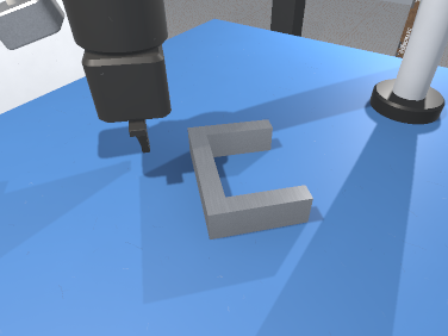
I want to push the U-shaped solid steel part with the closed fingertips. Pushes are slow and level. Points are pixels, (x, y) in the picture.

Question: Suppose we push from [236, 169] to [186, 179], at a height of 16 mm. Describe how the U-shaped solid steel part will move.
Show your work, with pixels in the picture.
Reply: In the picture, it goes mostly left.
The center of mass is at [230, 172].
The push's line passes through the center of mass.
Pushing left, through the center of mass, slides it with almost no turn.
Answer: It slides along with almost no turn.
